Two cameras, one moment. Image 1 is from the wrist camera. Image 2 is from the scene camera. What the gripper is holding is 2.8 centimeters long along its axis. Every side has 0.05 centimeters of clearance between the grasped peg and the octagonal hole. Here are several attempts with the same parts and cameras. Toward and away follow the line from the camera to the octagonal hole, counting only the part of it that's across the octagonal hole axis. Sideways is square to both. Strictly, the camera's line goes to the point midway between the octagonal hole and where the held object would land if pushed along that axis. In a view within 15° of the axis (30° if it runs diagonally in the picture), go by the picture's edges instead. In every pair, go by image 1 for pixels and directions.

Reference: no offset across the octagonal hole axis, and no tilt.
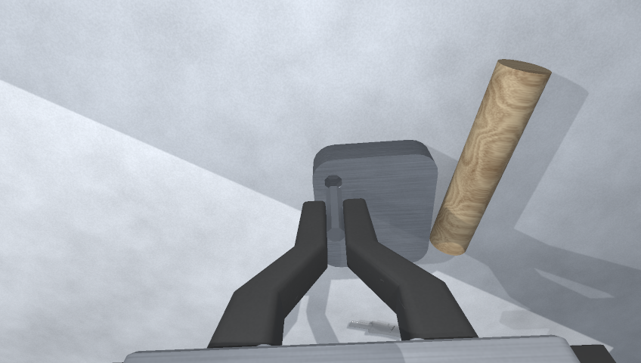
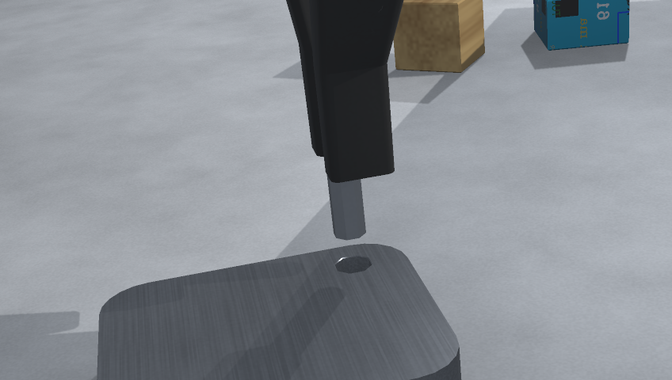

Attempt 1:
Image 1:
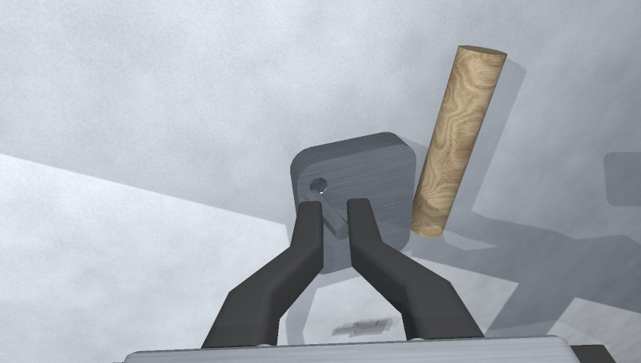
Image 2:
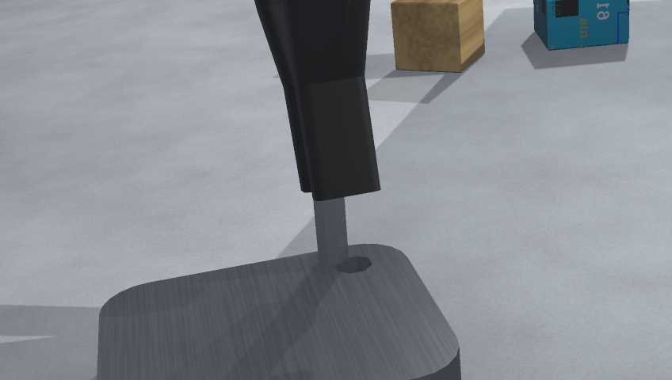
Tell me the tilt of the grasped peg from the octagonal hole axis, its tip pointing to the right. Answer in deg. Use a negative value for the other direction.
-10
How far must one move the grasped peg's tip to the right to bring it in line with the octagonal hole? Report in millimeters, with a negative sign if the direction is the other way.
4.7

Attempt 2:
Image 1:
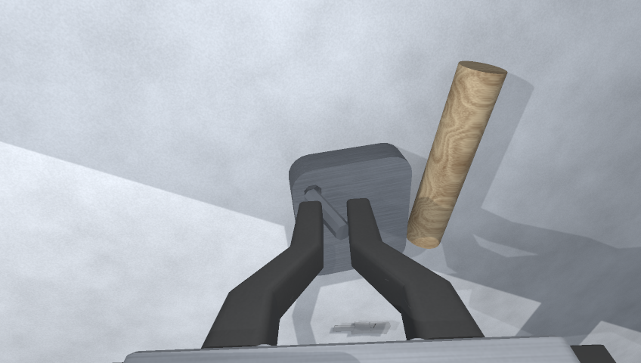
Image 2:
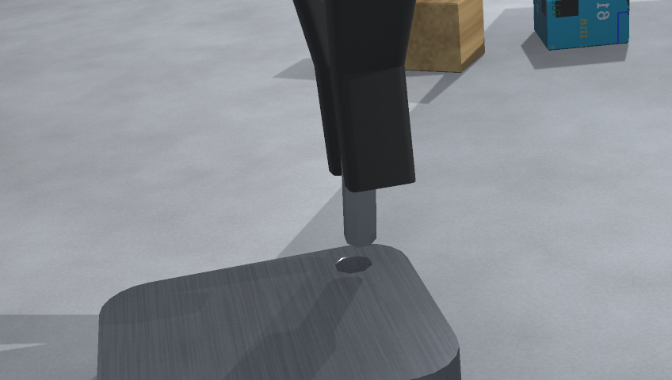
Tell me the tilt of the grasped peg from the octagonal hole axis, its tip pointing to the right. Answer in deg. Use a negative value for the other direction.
-17
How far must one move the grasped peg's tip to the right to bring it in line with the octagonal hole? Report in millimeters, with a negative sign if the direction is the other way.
1.1

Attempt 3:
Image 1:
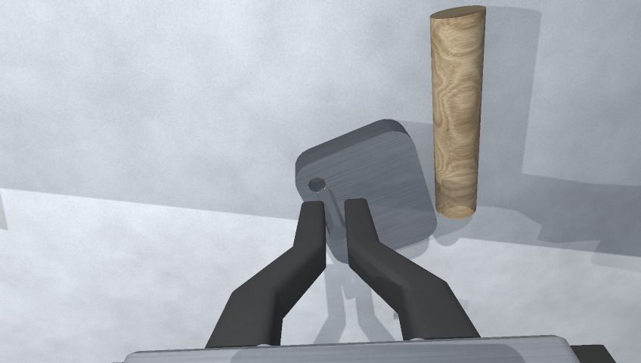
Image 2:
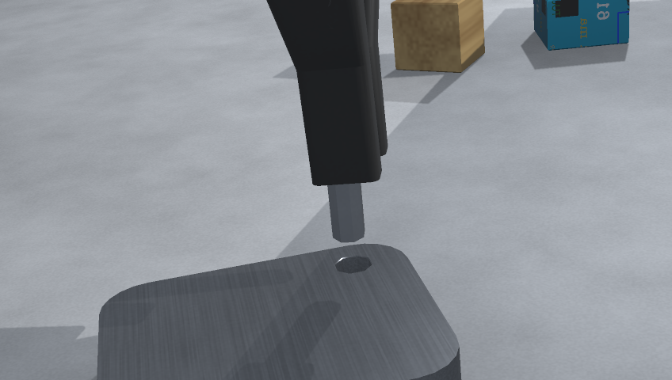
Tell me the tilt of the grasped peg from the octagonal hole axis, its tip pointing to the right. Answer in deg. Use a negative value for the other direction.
-6
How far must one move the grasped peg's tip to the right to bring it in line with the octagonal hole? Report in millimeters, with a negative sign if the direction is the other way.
-3.0
